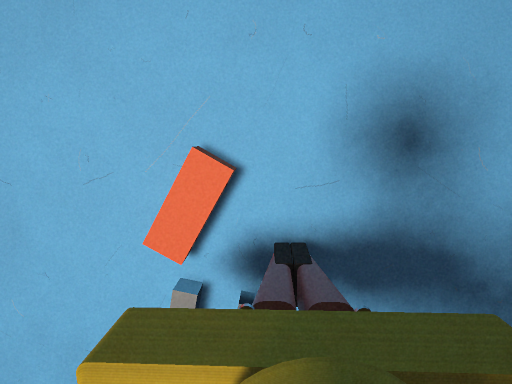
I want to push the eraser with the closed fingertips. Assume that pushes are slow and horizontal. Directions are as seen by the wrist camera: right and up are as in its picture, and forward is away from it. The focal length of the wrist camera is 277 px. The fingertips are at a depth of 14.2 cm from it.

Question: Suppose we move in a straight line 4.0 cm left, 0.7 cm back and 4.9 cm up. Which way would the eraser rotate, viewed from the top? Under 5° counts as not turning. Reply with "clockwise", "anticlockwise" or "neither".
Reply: anticlockwise

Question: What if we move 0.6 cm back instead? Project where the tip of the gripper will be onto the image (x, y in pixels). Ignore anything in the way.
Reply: (291, 264)

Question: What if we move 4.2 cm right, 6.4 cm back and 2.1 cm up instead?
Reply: (469, 243)
